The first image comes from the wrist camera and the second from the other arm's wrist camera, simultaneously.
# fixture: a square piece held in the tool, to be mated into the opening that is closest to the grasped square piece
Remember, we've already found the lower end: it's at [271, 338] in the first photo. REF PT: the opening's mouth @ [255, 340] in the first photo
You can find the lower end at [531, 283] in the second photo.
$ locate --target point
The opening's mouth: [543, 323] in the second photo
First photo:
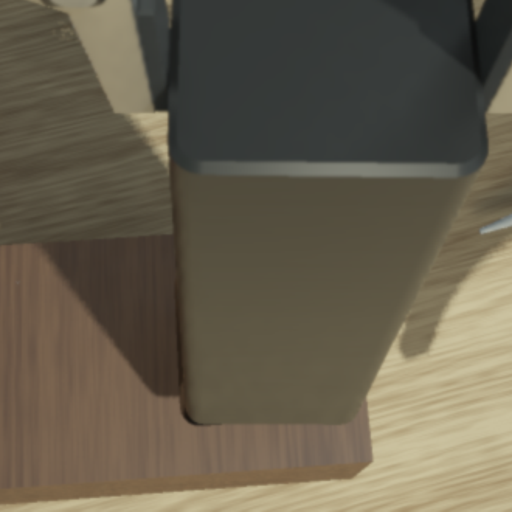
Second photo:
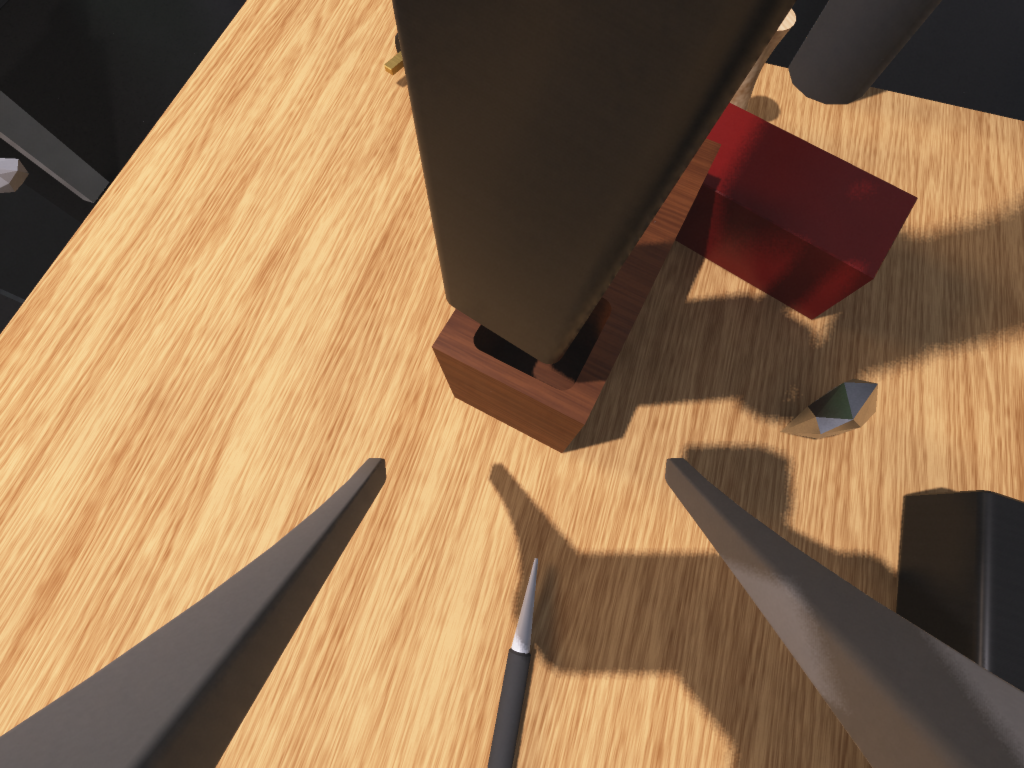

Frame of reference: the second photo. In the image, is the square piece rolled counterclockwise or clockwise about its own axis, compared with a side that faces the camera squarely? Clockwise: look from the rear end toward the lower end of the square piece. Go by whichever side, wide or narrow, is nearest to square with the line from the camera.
Clockwise

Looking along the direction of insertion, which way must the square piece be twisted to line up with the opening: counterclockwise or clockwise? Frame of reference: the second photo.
counterclockwise

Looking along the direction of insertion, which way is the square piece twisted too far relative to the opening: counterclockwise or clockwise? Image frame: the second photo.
clockwise

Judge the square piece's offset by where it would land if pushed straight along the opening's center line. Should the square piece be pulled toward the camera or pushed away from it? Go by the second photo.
pushed

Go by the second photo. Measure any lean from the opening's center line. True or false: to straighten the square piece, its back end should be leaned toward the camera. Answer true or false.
false

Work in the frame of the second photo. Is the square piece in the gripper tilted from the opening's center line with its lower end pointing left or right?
Left

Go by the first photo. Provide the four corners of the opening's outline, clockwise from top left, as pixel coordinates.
[173, 268], [325, 257], [341, 416], [180, 427]

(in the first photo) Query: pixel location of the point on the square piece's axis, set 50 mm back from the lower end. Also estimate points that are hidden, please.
[283, 268]

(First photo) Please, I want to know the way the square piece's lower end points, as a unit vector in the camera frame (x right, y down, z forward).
[-0.03, 0.49, 0.87]

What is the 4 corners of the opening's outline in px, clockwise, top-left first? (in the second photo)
[520, 259], [615, 303], [568, 395], [468, 344]

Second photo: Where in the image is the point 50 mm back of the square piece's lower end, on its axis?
[562, 162]

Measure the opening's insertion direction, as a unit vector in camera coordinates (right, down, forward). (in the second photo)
[0.00, 0.30, 0.95]

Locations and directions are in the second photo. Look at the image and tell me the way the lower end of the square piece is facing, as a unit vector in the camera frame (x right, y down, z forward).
[-0.07, 0.22, 0.97]

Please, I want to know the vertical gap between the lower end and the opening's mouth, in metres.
0.029 m

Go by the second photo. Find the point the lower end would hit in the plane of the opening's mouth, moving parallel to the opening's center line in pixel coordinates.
[527, 325]

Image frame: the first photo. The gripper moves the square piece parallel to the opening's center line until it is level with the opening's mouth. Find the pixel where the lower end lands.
[269, 358]
